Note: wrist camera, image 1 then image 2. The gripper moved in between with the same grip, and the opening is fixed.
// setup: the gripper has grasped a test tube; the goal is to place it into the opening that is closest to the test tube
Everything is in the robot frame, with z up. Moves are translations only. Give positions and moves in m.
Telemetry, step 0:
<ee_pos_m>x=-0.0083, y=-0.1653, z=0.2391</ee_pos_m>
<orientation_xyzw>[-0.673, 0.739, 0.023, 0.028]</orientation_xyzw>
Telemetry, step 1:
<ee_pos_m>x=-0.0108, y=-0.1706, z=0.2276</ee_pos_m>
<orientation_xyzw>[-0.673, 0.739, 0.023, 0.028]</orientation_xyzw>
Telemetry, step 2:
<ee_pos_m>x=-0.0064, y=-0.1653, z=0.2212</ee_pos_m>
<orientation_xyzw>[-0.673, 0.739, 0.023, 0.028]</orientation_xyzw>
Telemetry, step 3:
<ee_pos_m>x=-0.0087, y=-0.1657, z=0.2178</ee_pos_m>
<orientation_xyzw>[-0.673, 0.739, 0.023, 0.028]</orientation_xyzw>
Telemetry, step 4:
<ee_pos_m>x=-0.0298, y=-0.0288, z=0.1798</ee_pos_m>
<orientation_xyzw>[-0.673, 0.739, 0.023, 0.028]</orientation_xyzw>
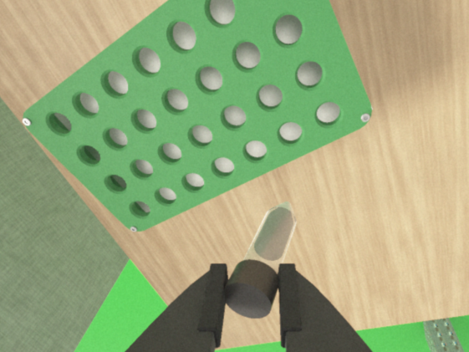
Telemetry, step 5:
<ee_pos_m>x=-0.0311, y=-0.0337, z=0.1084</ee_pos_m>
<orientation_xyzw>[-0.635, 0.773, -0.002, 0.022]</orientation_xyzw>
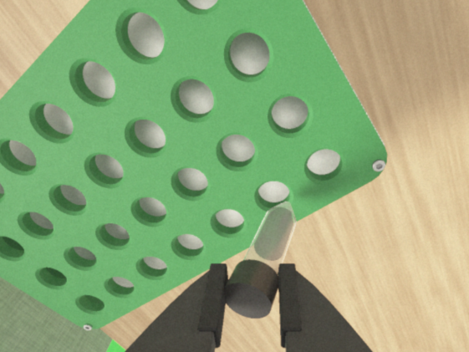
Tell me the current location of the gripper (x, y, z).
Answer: x=-0.0311, y=-0.0337, z=0.1084
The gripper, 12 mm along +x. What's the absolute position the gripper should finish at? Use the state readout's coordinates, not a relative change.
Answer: x=-0.0191, y=-0.0337, z=0.1084
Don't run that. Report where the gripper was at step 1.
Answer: x=-0.0108, y=-0.1706, z=0.2276
